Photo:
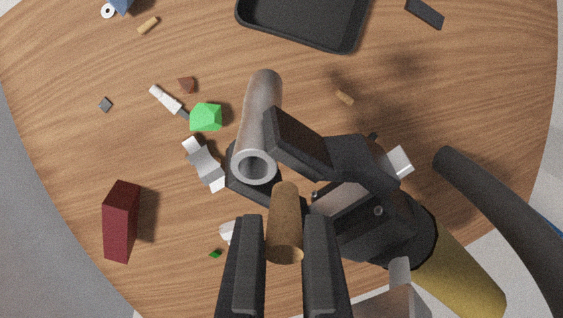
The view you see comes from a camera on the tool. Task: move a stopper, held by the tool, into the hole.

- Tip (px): x=285, y=190
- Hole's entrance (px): x=253, y=168
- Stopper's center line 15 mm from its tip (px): x=284, y=223
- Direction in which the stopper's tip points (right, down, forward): [0.03, -0.62, 0.78]
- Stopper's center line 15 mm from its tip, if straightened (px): x=285, y=223
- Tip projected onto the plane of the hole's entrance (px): x=285, y=176
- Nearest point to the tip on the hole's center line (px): x=251, y=182
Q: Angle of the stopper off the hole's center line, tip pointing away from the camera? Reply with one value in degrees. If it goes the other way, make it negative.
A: 0
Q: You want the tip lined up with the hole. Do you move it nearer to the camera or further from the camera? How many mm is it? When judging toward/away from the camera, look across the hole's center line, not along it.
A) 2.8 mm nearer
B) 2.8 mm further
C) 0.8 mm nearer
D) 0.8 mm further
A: A
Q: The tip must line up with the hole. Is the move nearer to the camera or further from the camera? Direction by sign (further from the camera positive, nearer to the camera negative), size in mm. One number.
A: -2.8
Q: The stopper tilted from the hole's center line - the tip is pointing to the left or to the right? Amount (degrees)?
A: 1° right
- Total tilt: 1°
